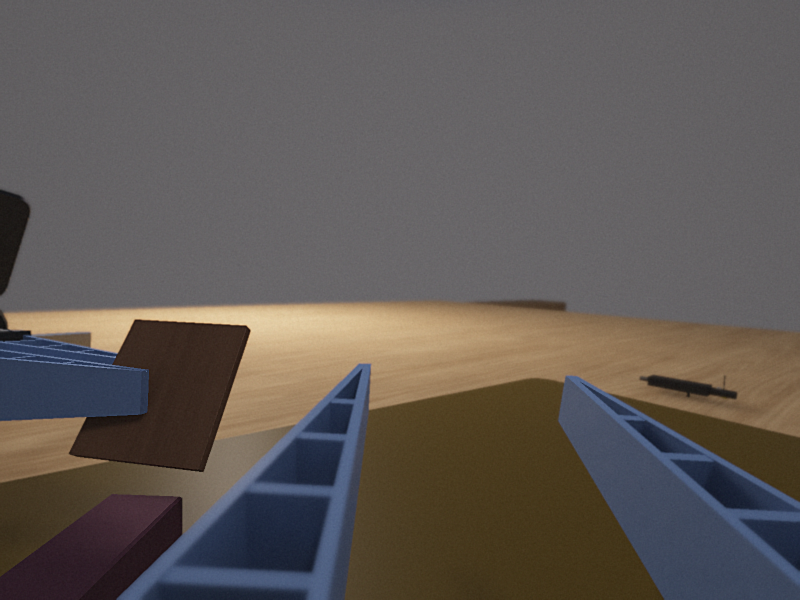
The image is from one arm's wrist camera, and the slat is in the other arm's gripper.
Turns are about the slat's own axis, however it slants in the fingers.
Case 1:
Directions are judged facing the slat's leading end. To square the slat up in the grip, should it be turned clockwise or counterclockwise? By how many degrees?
counterclockwise, 30.2 degrees
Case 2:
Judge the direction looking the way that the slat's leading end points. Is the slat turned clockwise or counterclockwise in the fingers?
counterclockwise
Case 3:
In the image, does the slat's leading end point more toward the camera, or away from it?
toward
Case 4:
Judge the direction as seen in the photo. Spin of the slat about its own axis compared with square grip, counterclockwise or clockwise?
clockwise
